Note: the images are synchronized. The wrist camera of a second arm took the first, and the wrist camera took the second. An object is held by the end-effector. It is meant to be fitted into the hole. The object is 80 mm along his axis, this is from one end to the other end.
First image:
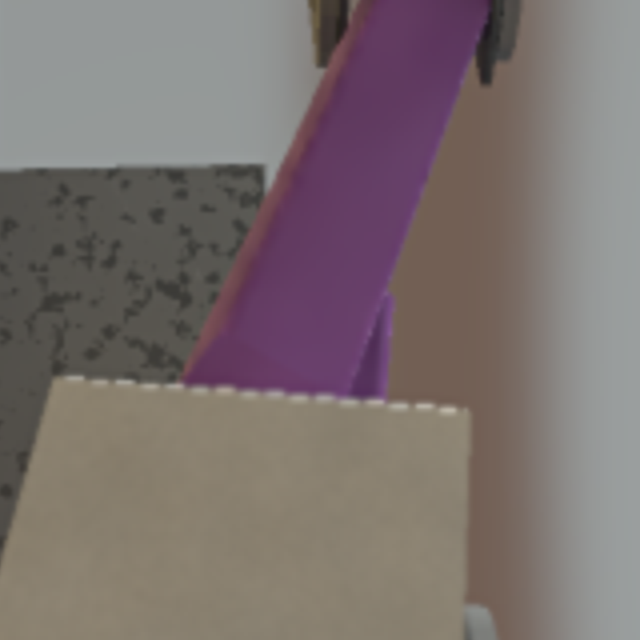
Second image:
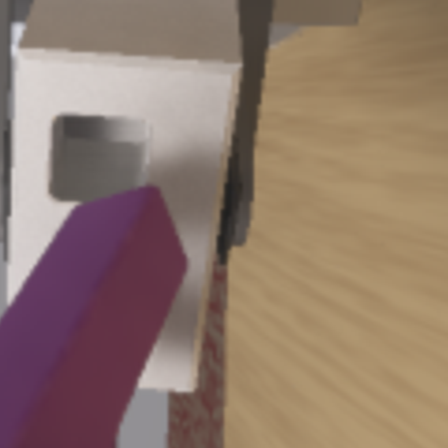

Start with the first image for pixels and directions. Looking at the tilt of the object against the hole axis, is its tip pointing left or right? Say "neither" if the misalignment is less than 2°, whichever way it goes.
left

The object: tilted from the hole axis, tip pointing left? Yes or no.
yes

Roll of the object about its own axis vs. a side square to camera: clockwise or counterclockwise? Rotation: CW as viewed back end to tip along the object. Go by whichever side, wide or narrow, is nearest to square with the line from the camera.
counterclockwise

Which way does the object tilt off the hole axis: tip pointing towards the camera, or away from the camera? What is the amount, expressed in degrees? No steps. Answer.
away, 1°

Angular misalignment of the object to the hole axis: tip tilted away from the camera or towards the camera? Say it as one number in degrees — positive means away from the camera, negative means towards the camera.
1

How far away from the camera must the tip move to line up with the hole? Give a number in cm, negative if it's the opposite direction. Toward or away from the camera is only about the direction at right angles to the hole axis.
-0.5

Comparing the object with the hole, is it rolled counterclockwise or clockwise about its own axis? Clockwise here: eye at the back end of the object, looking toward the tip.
counterclockwise

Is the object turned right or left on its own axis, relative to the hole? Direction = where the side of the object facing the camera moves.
right

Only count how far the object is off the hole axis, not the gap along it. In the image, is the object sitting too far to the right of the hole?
No

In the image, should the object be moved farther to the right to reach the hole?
Yes

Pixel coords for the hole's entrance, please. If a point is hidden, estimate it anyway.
(298, 510)

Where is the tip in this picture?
(254, 403)

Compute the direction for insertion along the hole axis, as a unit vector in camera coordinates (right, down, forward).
[-0.13, 0.78, -0.61]

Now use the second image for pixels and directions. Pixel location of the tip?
(129, 239)

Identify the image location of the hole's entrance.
(97, 162)

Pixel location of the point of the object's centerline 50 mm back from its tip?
(33, 416)

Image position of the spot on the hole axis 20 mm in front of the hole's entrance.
(88, 216)

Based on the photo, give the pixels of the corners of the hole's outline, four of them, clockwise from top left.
(53, 113), (150, 121), (140, 209), (48, 201)

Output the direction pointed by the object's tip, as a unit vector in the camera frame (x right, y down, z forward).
[0.32, -0.52, 0.79]

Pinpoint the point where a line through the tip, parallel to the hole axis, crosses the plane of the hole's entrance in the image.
(133, 191)

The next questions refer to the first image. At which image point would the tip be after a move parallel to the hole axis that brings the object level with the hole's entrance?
(233, 533)

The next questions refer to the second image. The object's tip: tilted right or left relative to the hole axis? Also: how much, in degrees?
right, 11°

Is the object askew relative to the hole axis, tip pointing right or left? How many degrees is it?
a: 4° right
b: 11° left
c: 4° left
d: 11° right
d
